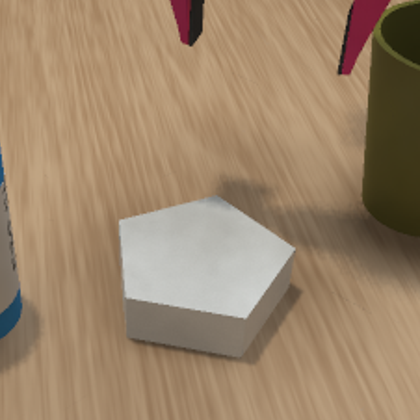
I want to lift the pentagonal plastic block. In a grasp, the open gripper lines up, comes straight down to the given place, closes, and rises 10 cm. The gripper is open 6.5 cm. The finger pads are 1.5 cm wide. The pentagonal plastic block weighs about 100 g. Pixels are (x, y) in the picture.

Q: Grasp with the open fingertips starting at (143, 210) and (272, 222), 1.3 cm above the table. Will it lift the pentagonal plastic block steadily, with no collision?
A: No
